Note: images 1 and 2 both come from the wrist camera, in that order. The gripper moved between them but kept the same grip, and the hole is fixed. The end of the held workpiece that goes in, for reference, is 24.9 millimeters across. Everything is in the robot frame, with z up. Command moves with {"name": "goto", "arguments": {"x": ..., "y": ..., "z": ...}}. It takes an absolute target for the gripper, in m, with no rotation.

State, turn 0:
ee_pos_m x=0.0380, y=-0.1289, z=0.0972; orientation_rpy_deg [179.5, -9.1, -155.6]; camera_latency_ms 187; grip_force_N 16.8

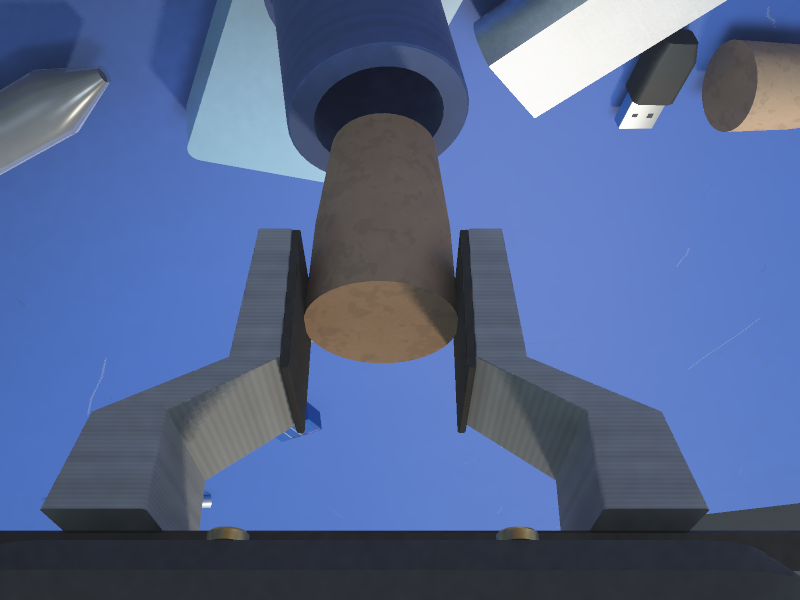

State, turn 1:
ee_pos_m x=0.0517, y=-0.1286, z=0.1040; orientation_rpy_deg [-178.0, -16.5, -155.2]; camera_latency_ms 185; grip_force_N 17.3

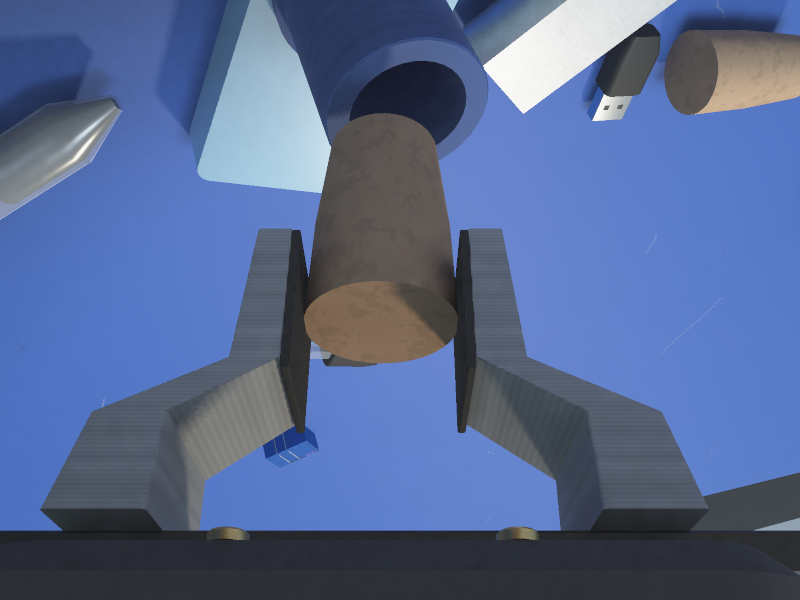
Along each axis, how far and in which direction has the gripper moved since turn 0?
x=0.0137, y=0.0003, z=0.0068

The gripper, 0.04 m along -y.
{"name": "goto", "arguments": {"x": 0.0517, "y": -0.1686, "z": 0.1040}}

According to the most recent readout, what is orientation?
[-178.0, -16.5, -155.2]
